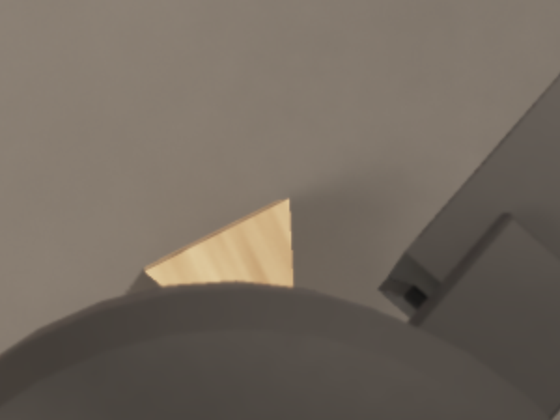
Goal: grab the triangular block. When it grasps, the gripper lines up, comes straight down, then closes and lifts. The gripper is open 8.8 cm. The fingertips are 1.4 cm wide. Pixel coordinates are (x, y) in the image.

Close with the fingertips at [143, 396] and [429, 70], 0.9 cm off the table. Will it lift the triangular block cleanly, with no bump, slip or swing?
Yes
